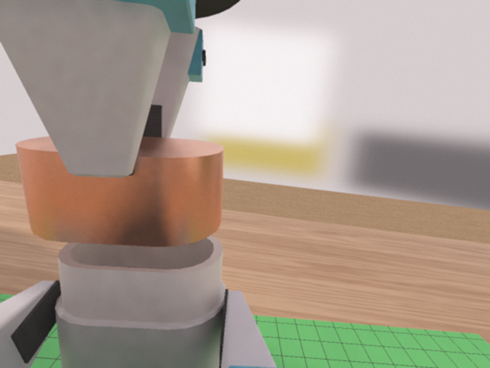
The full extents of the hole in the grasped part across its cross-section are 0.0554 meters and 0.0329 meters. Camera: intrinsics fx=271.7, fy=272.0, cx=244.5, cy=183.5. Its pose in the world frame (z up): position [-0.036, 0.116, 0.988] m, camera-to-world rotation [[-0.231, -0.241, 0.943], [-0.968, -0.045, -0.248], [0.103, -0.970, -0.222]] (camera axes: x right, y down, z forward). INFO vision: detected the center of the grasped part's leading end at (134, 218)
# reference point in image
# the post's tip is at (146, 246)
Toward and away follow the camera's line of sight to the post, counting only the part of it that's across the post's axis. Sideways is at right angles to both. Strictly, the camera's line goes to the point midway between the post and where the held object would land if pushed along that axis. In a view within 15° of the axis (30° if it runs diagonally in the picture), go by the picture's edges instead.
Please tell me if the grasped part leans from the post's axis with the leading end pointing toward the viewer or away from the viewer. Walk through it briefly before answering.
If it were straight, the grasped part would be seen about 70° from end-on
It's seen about 67° from end-on
Its rear end leans 70 - 67 = 3° toward the viewer, so its leading end points away from the viewer
=> away

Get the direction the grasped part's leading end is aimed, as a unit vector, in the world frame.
[0.05, -0.06, -1.00]

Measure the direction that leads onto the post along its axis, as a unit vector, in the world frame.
[-0.02, -0.04, -1.00]

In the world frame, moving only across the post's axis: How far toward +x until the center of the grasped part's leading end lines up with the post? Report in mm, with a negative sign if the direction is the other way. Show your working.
Move to the right ≈ 3.6 mm, along [0.13, -0.99, 0.04]
Move away from the viewer ≈ -0.1 mm, along [0.99, 0.13, -0.02]
x: 3.6 × 0.13 + -0.1 × 0.99 = 0.4 mm
=> 0.4

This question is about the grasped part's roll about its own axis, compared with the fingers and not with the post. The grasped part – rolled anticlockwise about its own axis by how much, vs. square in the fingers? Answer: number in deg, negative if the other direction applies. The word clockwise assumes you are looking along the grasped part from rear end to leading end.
-7

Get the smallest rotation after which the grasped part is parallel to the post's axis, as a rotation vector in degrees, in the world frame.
[1, 4, 0]

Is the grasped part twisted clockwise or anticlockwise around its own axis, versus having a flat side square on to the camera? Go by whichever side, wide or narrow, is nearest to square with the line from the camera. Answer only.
clockwise

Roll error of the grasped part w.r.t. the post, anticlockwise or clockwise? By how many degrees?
0°

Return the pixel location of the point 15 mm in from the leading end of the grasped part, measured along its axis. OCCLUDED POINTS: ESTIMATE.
(131, 176)

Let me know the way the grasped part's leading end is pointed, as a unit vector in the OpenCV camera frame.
[-0.06, 0.96, 0.28]

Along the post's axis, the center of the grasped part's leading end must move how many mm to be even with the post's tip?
11.1 mm

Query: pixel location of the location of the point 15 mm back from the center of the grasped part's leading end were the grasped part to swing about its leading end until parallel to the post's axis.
(132, 175)

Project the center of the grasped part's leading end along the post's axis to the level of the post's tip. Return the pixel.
(135, 247)

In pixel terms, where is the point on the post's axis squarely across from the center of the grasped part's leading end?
(145, 217)
